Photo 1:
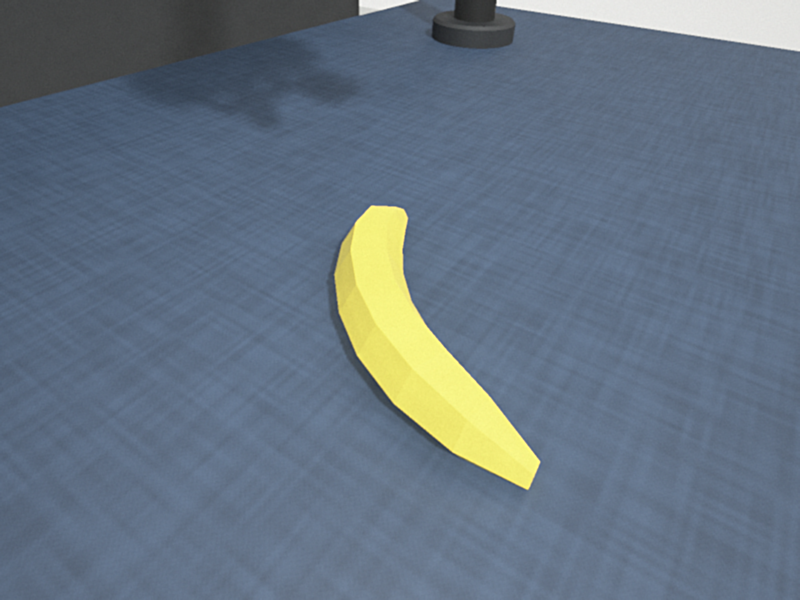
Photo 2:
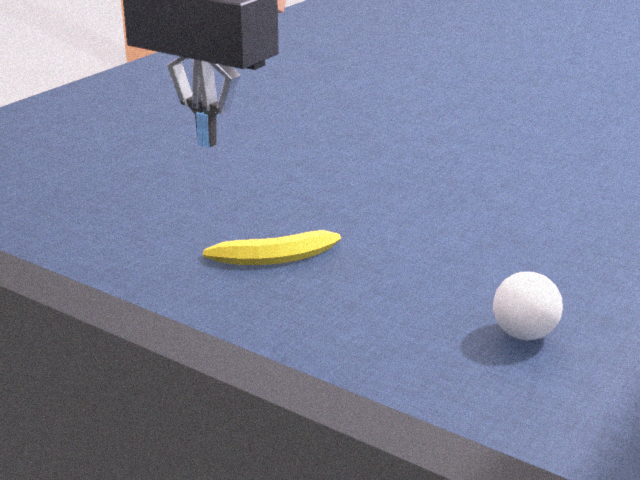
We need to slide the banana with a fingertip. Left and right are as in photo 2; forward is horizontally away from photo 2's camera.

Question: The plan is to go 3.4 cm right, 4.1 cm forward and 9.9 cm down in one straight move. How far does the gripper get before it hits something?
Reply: All the way
